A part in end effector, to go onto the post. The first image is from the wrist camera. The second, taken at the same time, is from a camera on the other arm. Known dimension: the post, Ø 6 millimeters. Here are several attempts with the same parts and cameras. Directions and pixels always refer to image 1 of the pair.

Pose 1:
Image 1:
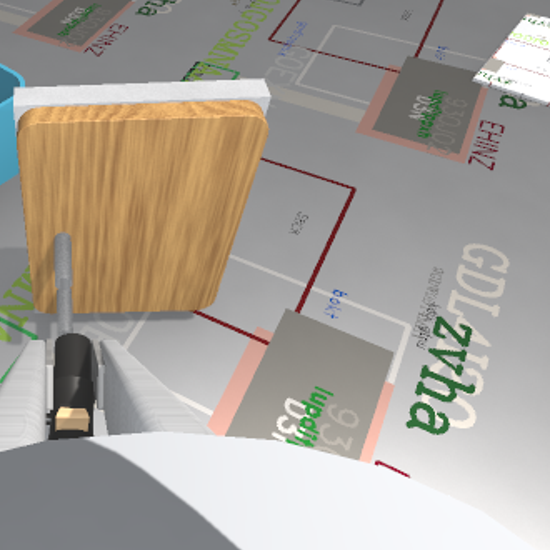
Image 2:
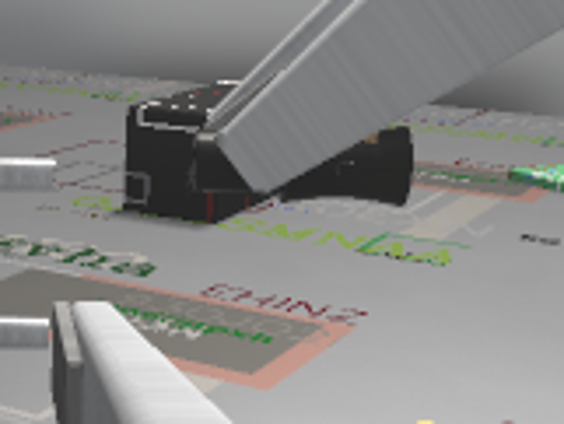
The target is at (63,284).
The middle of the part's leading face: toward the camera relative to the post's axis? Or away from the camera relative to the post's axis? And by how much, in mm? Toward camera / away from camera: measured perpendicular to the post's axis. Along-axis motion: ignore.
toward, 2.6 mm

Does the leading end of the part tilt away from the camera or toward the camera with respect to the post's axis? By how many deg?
0°

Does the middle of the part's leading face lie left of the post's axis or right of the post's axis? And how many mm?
right, 2.6 mm
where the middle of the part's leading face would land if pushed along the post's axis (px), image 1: (71,278)

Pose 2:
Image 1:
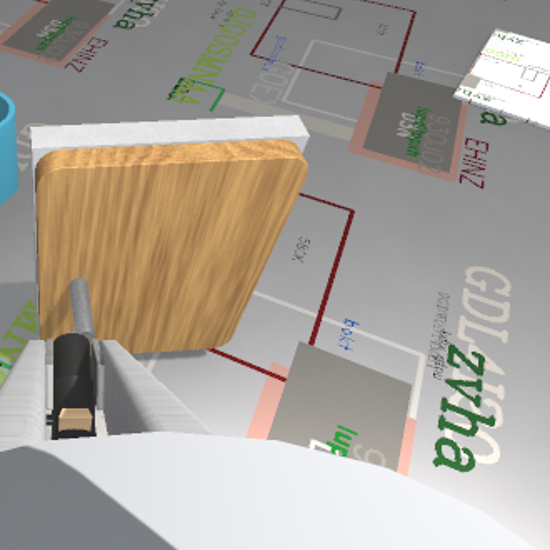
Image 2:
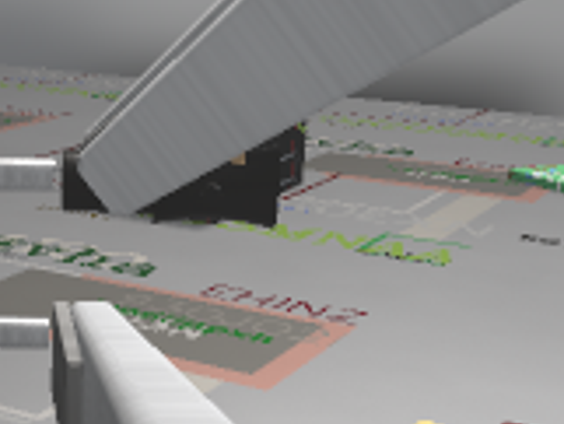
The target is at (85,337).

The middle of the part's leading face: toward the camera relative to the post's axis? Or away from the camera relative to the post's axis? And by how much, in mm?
toward, 0.5 mm

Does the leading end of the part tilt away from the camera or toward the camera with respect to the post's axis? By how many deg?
0°

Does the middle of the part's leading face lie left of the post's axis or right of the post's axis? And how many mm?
left, 4.5 mm
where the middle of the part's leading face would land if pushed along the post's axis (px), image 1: (70,338)

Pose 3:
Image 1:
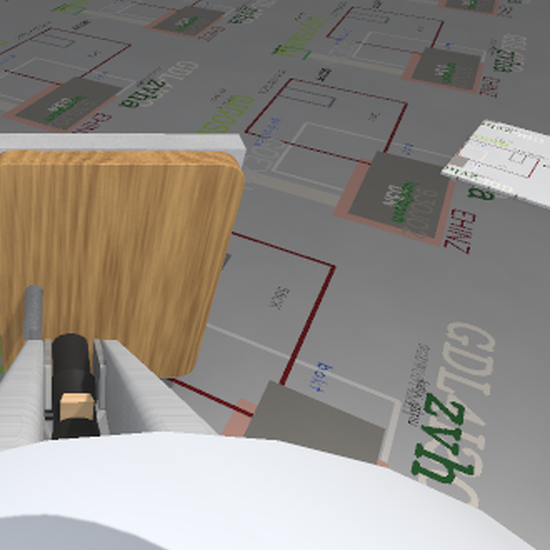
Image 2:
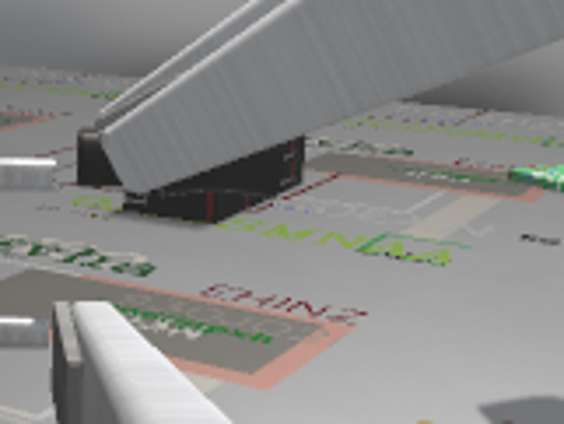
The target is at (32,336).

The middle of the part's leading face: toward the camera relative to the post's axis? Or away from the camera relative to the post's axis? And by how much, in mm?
toward, 1.1 mm

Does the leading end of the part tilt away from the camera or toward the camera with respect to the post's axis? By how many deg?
0°

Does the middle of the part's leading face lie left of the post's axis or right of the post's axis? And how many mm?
right, 11.7 mm
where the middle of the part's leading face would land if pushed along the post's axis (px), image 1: (69,334)

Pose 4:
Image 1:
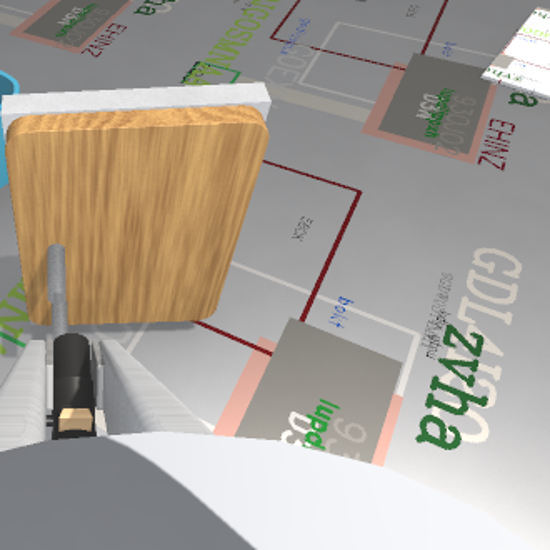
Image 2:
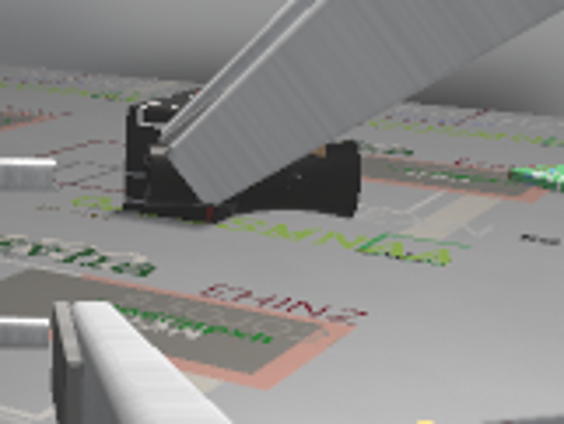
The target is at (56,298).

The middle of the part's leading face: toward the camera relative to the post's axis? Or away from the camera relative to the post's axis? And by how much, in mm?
away, 0.2 mm

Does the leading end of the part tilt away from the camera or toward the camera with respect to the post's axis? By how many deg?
0°

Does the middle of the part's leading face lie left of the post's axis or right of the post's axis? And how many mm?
right, 4.2 mm
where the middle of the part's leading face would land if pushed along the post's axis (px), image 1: (69,298)

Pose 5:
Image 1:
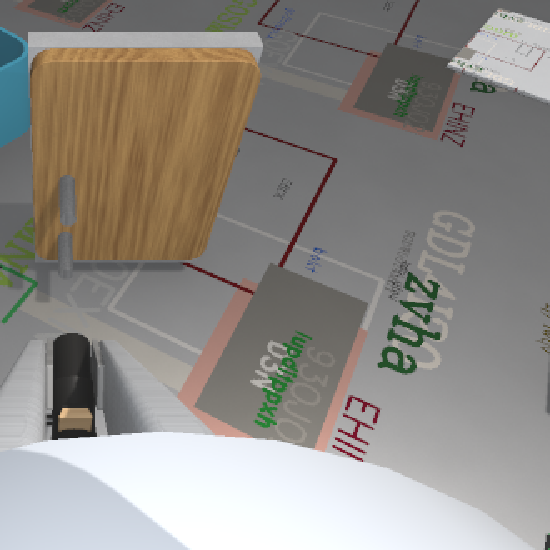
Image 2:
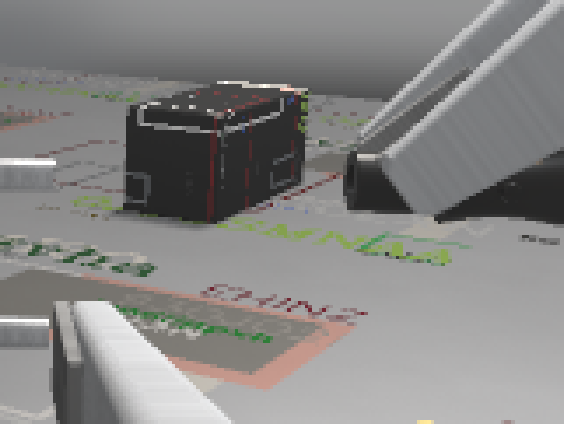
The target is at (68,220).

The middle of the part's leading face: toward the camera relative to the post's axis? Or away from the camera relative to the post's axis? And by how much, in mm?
0.0 mm

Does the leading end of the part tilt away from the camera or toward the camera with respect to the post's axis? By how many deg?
0°

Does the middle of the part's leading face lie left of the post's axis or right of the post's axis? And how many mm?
0.0 mm
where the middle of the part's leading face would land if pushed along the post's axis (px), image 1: (68,220)
